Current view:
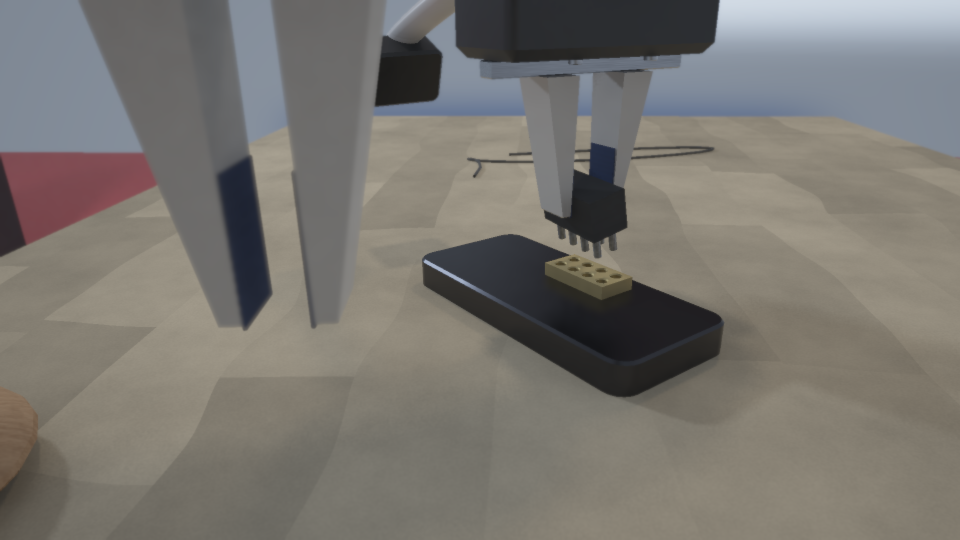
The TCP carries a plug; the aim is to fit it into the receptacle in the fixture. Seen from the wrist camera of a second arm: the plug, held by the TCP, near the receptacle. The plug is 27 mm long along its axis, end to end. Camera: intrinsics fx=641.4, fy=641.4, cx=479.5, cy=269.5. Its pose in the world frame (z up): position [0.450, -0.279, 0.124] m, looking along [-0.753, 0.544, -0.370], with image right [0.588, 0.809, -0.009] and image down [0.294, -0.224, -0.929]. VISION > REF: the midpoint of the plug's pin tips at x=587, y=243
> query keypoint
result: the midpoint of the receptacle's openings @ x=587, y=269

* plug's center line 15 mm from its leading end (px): x=583, y=211
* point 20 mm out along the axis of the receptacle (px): x=590, y=223
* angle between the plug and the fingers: 13 deg
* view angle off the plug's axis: 61 deg
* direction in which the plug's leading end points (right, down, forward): [0.18, 0.85, 0.50]
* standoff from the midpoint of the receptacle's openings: 10 mm
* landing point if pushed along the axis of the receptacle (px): x=585, y=264
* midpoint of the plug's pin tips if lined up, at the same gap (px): x=588, y=247
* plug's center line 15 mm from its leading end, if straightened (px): x=589, y=208
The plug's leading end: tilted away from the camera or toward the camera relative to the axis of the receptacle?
away
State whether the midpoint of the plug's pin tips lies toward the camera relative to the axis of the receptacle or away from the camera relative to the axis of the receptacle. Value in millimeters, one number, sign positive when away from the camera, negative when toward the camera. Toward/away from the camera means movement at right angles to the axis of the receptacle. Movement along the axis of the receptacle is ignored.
+5
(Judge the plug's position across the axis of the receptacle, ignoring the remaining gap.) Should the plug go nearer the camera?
Yes
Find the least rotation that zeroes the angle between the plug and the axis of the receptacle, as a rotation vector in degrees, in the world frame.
[-13, -1, 0]
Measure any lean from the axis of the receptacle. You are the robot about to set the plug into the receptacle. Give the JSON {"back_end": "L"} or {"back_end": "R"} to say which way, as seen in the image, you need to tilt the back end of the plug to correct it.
{"back_end": "R"}
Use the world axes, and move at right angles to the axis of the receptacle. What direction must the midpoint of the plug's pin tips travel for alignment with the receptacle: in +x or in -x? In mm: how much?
+x, 4 mm
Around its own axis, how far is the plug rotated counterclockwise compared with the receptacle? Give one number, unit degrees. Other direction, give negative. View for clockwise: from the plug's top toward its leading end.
-7
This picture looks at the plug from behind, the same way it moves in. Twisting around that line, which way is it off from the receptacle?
Clockwise.
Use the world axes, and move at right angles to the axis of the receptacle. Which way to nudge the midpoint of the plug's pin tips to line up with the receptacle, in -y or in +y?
-y
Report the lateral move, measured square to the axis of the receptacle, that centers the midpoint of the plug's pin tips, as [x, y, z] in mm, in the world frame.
[4.2, -3.2, 0.0]
